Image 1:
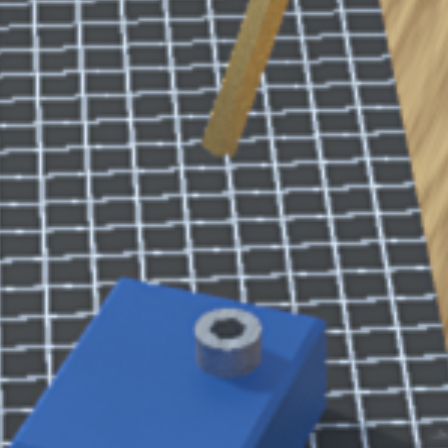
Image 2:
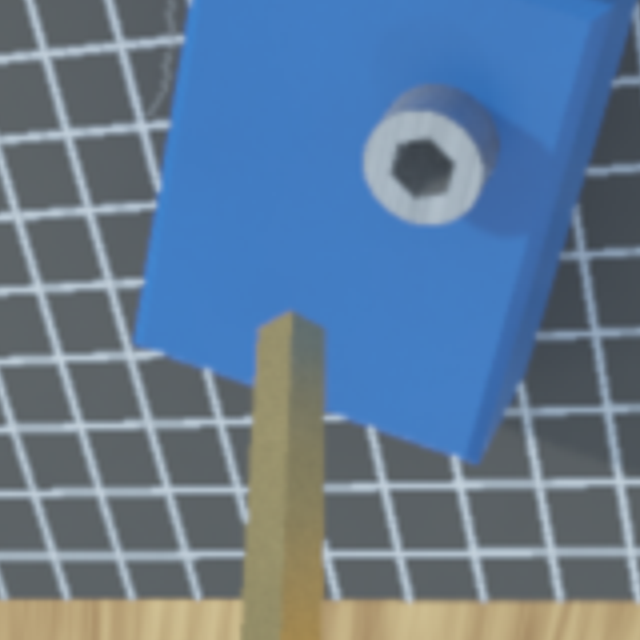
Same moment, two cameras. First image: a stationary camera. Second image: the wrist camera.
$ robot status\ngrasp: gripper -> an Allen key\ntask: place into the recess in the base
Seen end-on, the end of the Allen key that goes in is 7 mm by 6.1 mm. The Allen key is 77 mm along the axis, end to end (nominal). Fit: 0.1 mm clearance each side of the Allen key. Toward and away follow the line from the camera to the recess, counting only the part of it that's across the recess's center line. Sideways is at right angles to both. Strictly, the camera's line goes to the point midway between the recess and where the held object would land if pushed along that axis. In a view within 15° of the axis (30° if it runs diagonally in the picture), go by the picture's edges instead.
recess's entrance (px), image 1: (227, 328)
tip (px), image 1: (218, 147)
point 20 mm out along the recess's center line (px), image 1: (225, 236)
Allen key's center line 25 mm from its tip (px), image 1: (260, 25)
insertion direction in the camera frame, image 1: [0.00, 0.67, 0.74]
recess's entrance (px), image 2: (422, 168)
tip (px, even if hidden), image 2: (291, 343)
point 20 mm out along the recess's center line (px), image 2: (362, 260)
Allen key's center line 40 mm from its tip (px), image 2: (283, 592)
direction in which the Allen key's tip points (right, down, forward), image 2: [0.07, -0.61, 0.79]
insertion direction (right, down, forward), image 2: [0.37, -0.60, 0.71]
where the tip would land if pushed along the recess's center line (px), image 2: (413, 160)
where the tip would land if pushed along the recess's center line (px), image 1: (223, 325)

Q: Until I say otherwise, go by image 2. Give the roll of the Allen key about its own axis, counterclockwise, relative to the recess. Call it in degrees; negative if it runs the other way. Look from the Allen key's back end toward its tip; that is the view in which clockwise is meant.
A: +11.2

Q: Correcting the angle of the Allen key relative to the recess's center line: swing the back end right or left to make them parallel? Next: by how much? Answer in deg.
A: left, 14.7°

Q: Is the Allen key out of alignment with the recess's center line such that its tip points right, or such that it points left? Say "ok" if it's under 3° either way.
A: left

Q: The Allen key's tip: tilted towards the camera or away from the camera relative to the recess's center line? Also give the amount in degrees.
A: away, 10.7°
